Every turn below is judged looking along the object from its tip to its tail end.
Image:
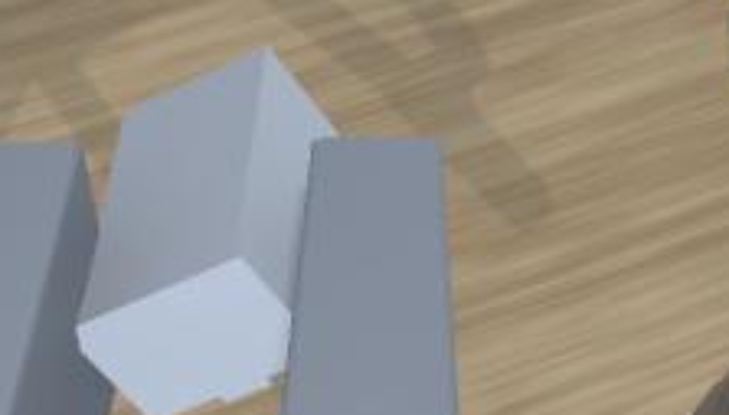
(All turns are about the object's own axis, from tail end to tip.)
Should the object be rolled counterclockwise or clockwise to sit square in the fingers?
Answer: Counterclockwise

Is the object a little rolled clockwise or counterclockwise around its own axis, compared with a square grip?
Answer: Clockwise
